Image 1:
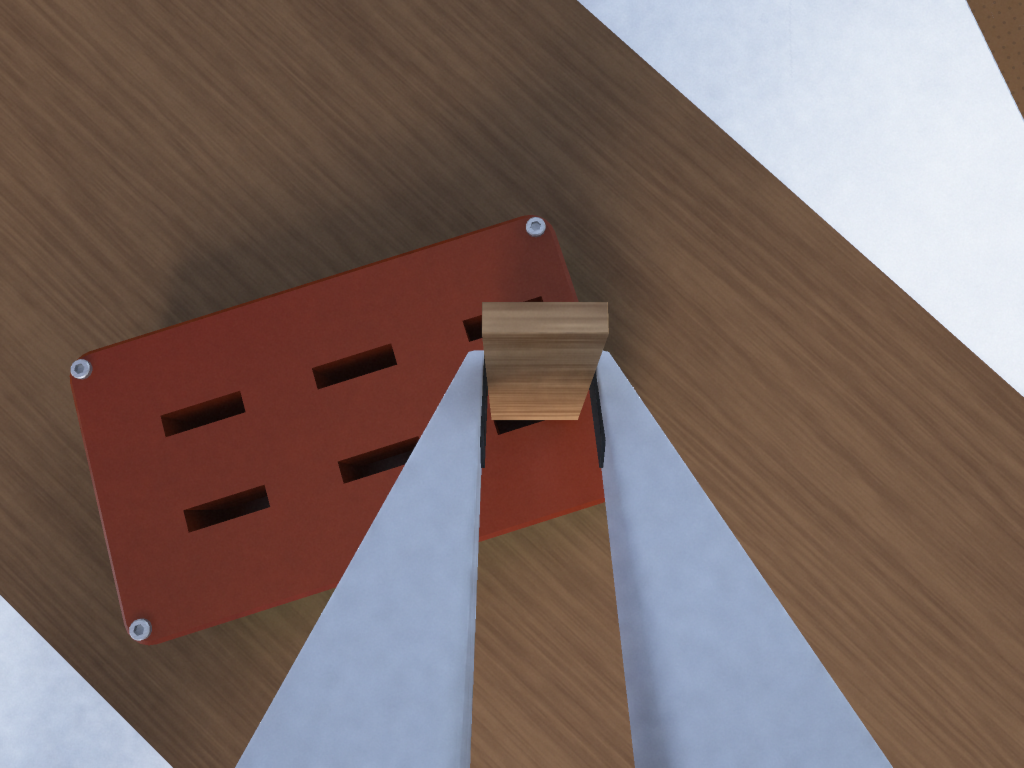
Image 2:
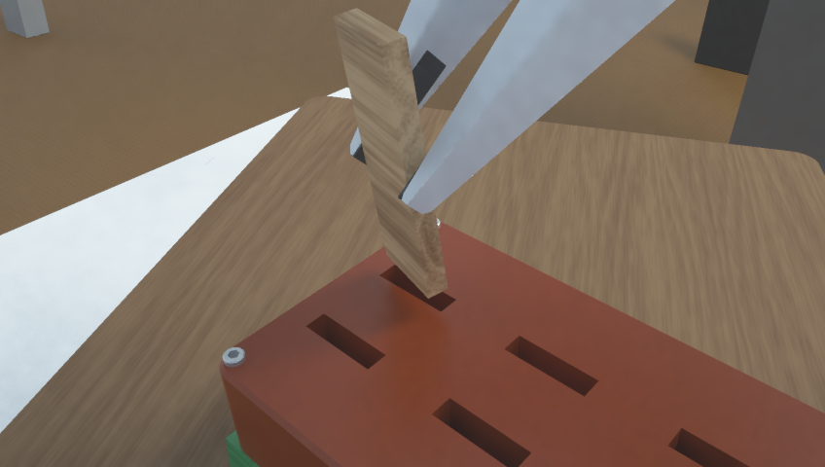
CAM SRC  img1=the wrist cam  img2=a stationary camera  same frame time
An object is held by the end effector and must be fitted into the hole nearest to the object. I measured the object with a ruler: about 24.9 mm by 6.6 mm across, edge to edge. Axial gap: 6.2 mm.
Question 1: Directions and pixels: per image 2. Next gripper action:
Swing the object's tail end 7° to the right, pivoting on its tip. Twist it 17° anticlockwise, as seen from its tail end. Then push it straight in.
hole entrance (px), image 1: [534, 411]
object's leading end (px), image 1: [534, 408]
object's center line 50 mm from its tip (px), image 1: [540, 357]
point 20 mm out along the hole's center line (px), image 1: [534, 402]
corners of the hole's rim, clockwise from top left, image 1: [491, 413], [571, 387], [578, 409], [497, 435]
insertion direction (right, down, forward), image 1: [0.04, 0.15, 0.99]
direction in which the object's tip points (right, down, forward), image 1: [0.00, 0.27, 0.96]
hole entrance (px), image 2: [416, 287]
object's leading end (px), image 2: [416, 271]
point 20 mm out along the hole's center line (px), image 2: [414, 234]
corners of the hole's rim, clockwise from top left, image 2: [379, 275], [394, 264], [456, 299], [441, 311]
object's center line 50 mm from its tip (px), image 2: [387, 125]
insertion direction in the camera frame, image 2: [0.03, 0.80, 0.60]
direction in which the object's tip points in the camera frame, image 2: [0.15, 0.78, 0.61]
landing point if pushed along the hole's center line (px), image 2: [417, 287]
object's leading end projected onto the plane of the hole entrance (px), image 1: [534, 411]
